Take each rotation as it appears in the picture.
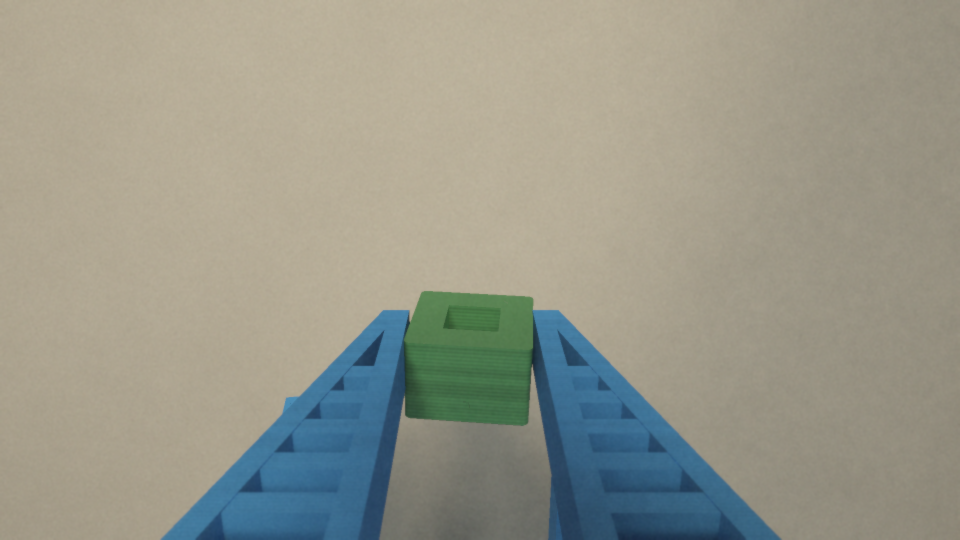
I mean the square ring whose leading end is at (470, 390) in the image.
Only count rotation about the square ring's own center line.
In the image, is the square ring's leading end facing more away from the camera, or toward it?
Away
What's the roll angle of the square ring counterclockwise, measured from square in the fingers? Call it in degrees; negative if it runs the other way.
-5
